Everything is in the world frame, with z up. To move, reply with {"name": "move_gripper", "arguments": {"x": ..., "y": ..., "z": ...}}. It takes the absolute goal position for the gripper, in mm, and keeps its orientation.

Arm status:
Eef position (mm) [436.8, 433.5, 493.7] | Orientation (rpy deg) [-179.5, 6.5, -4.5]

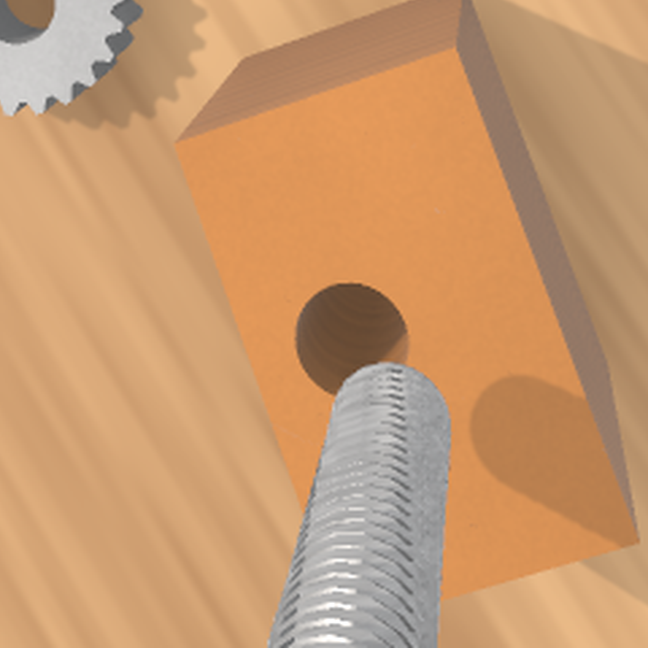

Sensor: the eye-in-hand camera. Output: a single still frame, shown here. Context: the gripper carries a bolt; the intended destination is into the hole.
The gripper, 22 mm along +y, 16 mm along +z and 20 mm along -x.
{"name": "move_gripper", "arguments": {"x": 416.8, "y": 455.5, "z": 509.7}}
